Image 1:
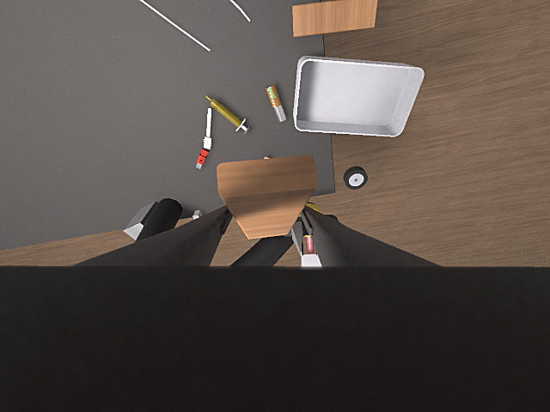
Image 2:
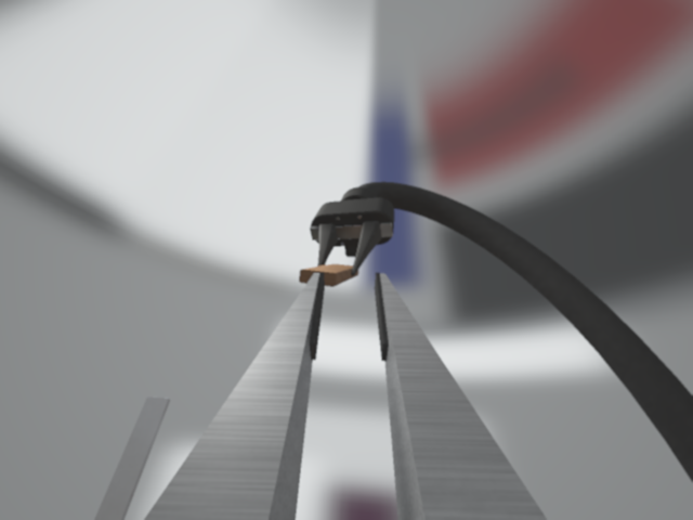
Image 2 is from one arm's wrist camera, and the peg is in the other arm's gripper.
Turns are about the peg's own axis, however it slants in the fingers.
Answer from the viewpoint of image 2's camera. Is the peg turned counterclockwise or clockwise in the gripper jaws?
clockwise
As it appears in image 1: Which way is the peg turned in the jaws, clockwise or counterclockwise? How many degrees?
8° counterclockwise
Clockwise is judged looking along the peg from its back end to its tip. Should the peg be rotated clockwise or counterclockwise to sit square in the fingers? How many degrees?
8° clockwise
